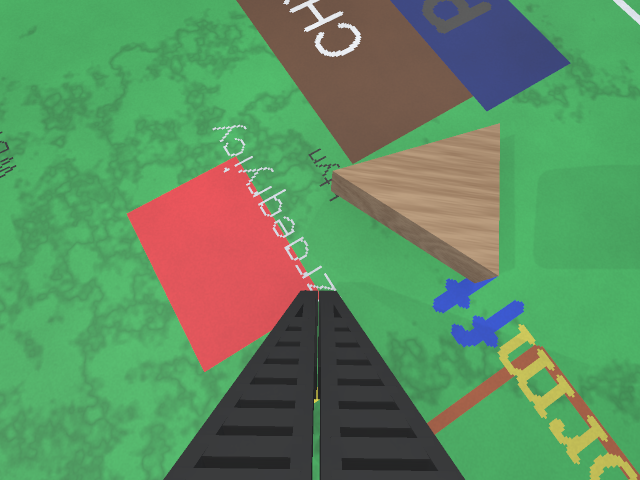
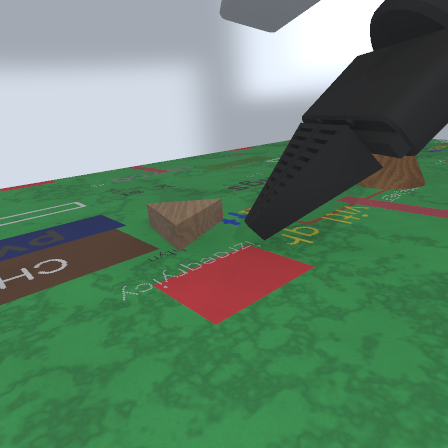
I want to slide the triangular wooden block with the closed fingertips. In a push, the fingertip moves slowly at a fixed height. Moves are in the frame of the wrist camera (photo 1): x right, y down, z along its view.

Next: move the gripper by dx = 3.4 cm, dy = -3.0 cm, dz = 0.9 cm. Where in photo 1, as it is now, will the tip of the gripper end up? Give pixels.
(422, 210)

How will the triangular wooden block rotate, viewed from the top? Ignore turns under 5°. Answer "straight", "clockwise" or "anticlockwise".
straight

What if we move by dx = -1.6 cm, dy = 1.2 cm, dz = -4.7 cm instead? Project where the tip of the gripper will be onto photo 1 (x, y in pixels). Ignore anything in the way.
(220, 432)

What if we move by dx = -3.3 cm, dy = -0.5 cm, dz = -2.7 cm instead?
(173, 309)

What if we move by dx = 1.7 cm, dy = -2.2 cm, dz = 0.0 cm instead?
(373, 234)

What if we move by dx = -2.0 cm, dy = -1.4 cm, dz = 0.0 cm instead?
(252, 259)
